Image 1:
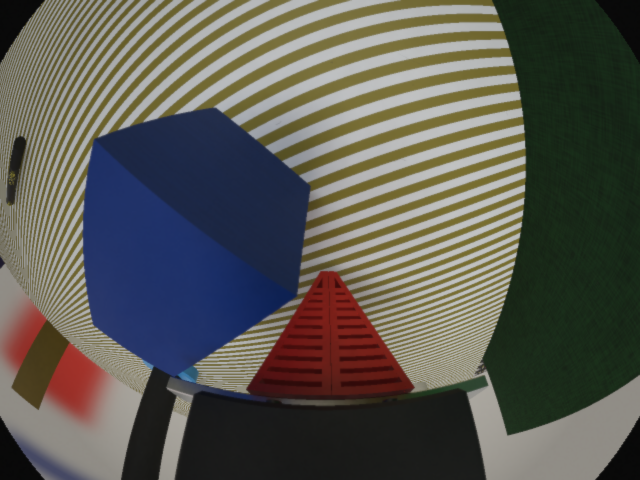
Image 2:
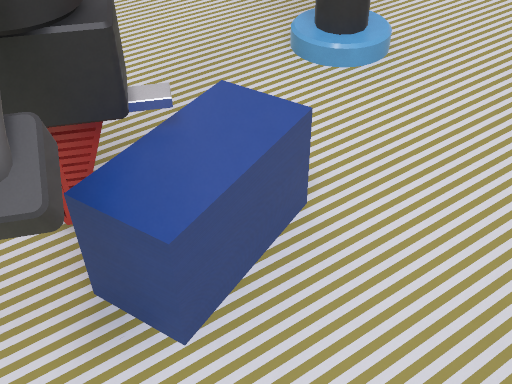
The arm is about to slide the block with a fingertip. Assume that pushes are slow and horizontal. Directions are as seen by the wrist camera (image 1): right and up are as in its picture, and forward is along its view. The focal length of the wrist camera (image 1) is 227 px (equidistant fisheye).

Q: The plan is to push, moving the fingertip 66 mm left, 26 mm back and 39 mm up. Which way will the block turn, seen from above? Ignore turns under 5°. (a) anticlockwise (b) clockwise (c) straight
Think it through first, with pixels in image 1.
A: The push goes from [328, 276] to [195, 202].
In image 1, it goes mostly left.
The center of mass is at [175, 264]. Projected to the push's height, it's at [195, 237].
The push's line passes above the center of mass.
Pushing left, above the center of mass, turns it counterclockwise.
Answer: a
